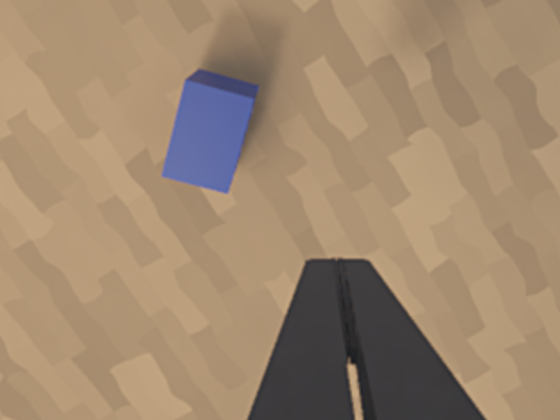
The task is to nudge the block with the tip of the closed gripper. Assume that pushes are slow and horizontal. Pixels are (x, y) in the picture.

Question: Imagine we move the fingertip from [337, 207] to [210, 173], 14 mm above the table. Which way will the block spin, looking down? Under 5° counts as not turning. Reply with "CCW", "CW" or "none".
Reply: CW

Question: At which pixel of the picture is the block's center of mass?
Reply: [212, 128]

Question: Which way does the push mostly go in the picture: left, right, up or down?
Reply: left
